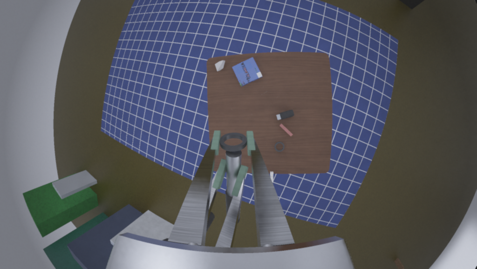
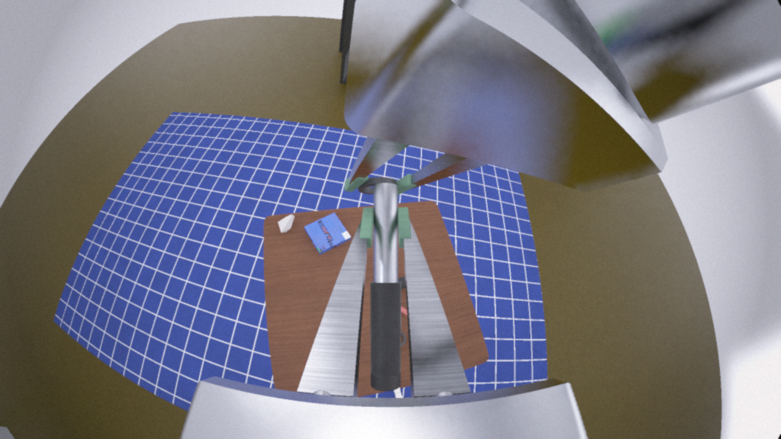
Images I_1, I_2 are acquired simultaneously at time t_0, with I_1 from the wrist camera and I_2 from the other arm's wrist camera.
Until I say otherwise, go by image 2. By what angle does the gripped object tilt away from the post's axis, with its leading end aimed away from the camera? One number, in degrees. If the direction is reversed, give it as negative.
0

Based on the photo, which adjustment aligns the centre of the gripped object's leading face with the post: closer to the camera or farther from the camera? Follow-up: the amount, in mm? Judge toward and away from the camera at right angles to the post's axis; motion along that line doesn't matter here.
Closer, 11.7 mm

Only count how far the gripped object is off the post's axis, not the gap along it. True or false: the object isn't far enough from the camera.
False

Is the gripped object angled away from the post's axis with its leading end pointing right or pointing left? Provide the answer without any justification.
Right

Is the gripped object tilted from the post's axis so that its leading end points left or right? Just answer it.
Right
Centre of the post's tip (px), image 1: (233, 152)
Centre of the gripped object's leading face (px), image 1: (233, 143)
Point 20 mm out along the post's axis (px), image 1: (233, 134)
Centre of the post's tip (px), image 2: (385, 186)
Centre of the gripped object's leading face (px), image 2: (377, 189)
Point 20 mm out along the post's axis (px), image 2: (385, 157)
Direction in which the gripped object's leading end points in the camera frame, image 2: [0.06, 0.99, -0.16]
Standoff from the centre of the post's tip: 1.1 mm
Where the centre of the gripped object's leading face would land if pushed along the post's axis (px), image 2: (377, 191)
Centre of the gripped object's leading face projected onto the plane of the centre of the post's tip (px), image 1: (233, 144)
